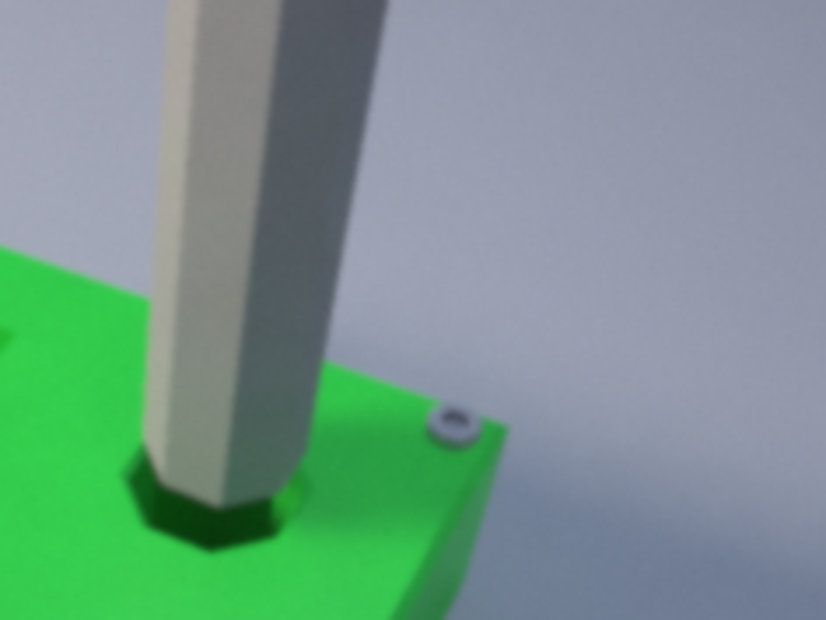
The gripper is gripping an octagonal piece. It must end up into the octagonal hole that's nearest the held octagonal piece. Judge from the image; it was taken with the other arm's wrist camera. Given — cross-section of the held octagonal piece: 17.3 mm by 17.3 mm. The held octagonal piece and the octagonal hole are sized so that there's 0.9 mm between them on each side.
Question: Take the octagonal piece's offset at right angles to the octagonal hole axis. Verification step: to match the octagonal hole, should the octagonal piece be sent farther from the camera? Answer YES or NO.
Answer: NO
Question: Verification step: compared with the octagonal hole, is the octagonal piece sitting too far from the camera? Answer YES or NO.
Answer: YES
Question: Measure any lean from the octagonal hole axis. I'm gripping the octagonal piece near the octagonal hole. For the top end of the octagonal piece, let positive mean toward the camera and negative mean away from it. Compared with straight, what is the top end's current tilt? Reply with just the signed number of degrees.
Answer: 2.9
